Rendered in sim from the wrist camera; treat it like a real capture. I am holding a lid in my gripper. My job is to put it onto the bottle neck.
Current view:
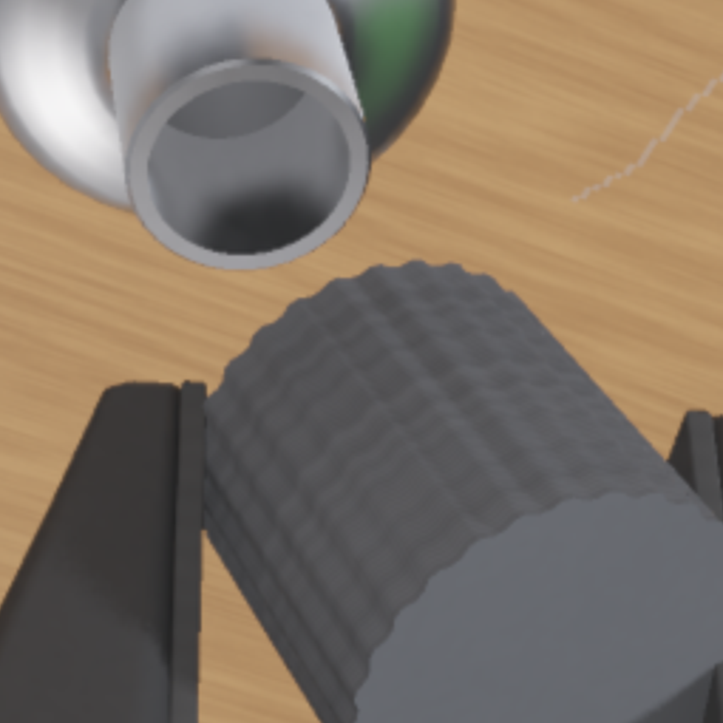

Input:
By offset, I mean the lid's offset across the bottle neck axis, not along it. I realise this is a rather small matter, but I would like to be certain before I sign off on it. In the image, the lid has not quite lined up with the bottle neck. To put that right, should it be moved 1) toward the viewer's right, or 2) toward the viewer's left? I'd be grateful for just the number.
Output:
2
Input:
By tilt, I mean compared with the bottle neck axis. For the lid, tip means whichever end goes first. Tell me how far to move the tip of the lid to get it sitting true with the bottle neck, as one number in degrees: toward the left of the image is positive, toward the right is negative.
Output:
-16°
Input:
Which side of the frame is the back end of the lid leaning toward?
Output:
Right
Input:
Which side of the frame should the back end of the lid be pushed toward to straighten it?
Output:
Left
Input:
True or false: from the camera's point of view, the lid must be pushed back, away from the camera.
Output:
False
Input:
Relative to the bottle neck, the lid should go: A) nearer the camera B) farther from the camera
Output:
A
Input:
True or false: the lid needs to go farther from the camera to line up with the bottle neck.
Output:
False
